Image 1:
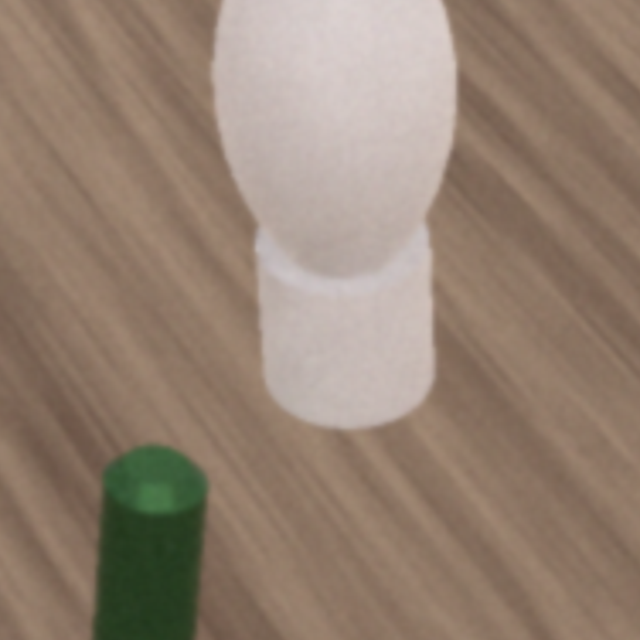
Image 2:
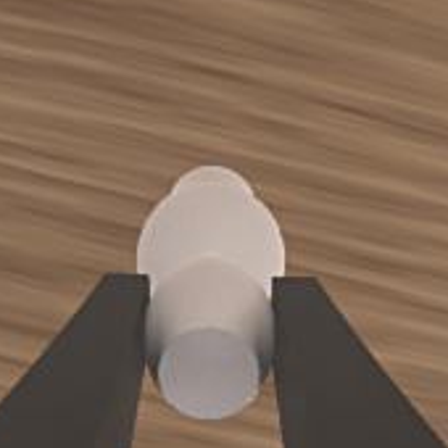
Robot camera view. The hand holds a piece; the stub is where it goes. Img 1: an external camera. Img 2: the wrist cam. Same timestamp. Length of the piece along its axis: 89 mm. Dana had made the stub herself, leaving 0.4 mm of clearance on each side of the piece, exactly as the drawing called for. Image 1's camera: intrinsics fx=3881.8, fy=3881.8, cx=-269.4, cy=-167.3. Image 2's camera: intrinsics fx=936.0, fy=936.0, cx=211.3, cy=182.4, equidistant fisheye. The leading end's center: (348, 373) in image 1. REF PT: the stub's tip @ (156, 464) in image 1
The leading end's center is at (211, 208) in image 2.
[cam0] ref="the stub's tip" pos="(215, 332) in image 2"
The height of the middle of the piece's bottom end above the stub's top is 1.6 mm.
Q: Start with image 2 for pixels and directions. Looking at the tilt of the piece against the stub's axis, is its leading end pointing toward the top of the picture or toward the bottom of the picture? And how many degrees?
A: up, 10°
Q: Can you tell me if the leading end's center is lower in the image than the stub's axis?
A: no
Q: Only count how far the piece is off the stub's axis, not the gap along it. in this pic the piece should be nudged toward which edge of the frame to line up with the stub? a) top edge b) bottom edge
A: b
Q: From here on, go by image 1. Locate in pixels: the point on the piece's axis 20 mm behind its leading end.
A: (341, 227)
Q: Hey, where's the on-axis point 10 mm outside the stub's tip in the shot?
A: (162, 384)
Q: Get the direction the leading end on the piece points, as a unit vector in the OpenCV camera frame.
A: [0.12, 0.83, 0.54]
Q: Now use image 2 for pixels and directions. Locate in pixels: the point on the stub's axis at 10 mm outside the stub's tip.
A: (214, 341)
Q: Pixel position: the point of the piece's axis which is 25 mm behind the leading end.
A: (211, 237)
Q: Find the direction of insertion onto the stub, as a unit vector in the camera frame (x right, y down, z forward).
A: [0.02, -0.01, 1.00]
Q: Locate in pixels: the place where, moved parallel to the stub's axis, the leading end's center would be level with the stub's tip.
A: (211, 208)
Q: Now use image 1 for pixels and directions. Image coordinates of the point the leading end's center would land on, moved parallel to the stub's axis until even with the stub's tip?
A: (347, 385)
